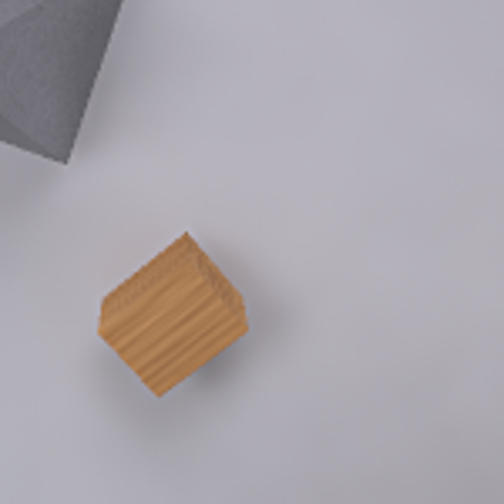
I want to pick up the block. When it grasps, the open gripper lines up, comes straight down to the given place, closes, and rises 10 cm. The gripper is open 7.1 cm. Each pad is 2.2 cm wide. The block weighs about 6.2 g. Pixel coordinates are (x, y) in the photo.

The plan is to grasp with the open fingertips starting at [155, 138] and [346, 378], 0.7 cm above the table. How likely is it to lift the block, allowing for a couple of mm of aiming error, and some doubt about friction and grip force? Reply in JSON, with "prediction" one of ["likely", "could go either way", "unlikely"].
{"prediction": "could go either way"}
